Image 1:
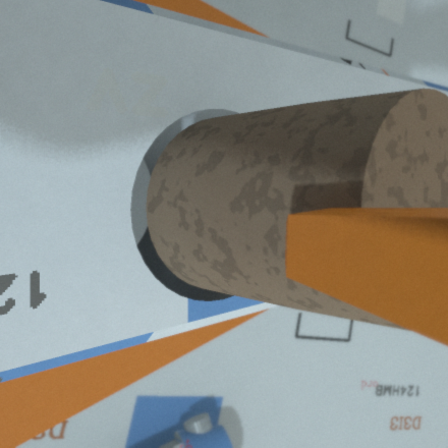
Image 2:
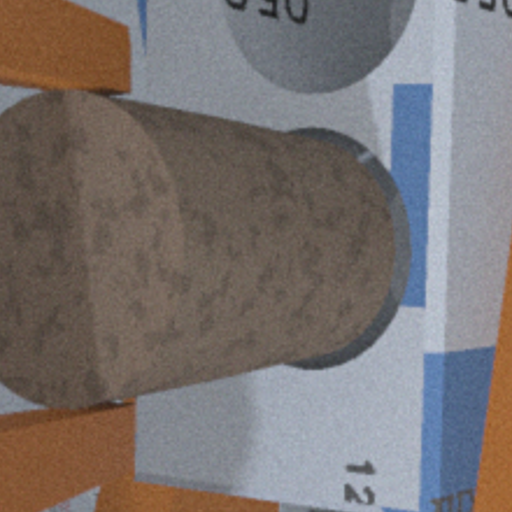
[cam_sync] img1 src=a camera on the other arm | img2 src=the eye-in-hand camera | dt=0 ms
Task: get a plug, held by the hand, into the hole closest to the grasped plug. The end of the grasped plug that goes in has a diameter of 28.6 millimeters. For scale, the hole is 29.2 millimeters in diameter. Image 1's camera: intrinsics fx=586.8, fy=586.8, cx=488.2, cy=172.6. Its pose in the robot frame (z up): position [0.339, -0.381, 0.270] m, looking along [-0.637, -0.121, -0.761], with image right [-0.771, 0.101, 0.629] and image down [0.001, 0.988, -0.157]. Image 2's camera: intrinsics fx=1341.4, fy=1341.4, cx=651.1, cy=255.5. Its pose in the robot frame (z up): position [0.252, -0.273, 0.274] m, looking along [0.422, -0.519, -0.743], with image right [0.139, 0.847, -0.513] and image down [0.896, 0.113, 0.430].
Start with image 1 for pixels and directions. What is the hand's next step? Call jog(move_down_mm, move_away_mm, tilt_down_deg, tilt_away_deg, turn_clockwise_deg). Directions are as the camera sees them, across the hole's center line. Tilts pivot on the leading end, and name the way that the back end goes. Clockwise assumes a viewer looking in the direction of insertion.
jog(0.2, -0.1, 0, 0, 0)
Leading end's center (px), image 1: [226, 202]
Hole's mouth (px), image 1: [223, 204]
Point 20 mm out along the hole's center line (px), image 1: [326, 207]
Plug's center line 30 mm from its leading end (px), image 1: [392, 207]
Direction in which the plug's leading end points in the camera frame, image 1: [-0.91, 0.00, 0.42]
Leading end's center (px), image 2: [303, 247]
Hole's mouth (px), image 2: [308, 248]
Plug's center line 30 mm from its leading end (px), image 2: [111, 249]
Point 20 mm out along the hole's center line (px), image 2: [190, 249]
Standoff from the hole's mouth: 0.7 mm
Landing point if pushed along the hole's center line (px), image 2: [307, 247]
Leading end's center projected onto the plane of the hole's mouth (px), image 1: [223, 202]
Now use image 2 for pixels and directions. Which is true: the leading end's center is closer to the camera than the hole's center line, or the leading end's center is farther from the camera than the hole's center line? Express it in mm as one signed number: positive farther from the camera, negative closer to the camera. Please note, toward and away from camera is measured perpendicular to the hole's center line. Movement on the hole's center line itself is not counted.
0.2
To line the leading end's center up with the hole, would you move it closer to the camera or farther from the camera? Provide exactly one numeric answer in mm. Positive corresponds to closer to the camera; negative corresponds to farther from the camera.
0.2
